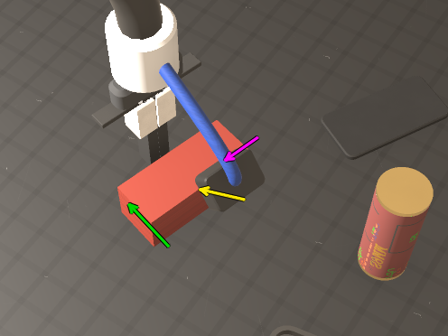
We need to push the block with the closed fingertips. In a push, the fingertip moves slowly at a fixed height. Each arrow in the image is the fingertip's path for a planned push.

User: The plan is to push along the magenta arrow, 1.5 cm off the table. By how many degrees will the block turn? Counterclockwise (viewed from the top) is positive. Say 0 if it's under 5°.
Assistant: 0
